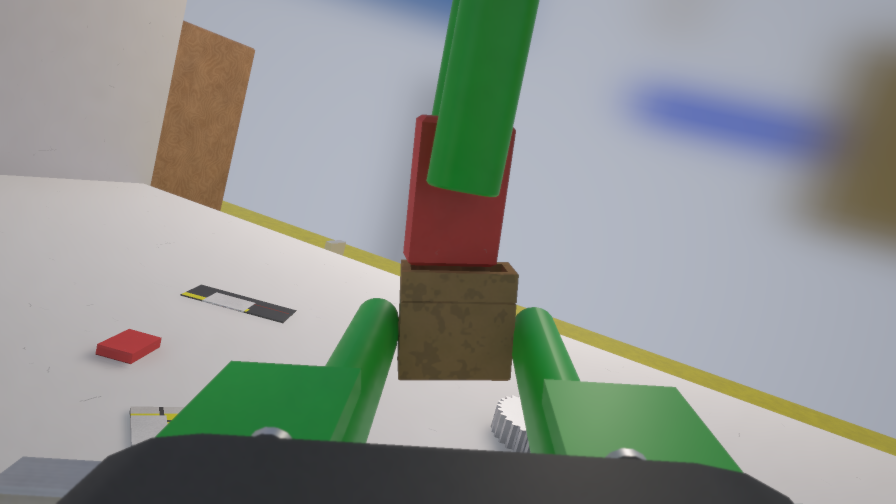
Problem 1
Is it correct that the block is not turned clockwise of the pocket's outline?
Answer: Yes
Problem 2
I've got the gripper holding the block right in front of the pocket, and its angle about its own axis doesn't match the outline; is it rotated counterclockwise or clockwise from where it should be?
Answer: It's rotated 9° counterclockwise from where it should be.
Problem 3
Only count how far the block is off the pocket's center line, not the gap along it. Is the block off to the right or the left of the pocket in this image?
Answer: The left
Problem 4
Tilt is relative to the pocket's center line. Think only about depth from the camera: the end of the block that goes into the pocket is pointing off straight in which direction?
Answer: Away from the camera
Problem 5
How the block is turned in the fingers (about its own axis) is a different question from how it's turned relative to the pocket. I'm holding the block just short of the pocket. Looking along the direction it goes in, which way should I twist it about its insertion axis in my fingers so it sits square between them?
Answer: Clockwise
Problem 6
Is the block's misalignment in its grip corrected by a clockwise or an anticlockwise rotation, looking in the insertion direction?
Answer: Clockwise
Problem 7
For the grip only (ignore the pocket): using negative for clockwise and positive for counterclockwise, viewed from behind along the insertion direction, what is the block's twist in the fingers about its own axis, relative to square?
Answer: 9°
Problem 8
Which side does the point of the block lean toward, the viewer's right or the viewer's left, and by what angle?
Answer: The viewer's left, 4°
